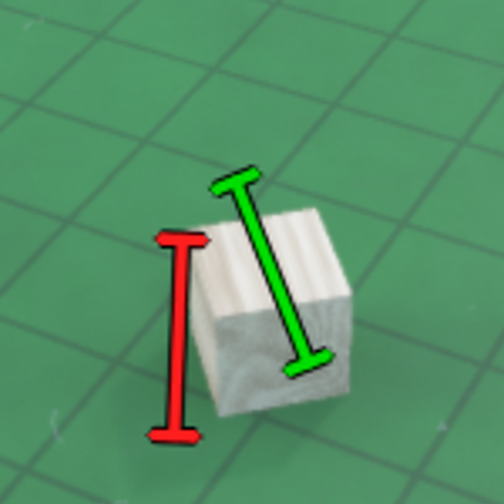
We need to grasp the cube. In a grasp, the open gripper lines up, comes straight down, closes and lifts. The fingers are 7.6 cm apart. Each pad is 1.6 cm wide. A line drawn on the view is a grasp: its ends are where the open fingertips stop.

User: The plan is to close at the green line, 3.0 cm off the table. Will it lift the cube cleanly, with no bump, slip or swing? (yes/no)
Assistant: yes
